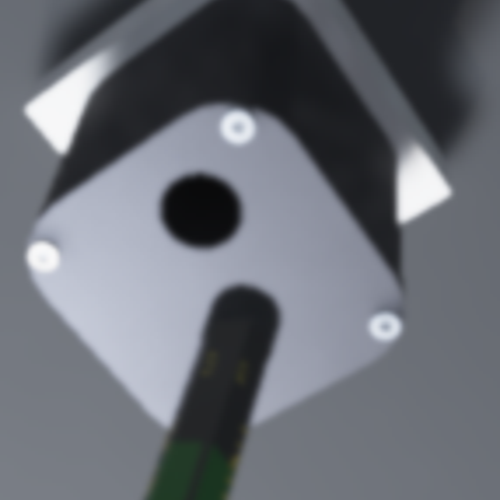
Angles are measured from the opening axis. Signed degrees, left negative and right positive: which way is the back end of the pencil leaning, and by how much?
-6.1°
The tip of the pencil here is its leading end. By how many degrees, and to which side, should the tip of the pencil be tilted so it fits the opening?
6.1° to the left
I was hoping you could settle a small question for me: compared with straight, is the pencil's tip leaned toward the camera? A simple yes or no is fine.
Yes
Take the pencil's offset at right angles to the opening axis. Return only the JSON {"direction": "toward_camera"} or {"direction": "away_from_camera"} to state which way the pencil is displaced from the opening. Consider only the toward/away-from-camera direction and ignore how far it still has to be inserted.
{"direction": "toward_camera"}
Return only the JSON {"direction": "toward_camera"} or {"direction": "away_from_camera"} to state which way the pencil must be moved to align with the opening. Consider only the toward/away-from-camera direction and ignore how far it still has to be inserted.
{"direction": "away_from_camera"}
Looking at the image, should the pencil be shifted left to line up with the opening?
Yes
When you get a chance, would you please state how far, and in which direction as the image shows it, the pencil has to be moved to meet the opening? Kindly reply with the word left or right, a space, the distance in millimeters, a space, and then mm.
left 9.1 mm
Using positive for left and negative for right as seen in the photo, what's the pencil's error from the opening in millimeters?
-9.1 mm
